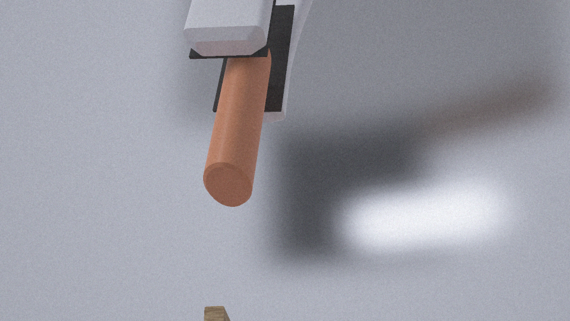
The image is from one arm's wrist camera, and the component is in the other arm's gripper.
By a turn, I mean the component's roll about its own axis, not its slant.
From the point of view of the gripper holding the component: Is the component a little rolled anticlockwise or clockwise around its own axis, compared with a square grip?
anticlockwise
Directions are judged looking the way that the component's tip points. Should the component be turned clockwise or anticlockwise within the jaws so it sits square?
clockwise
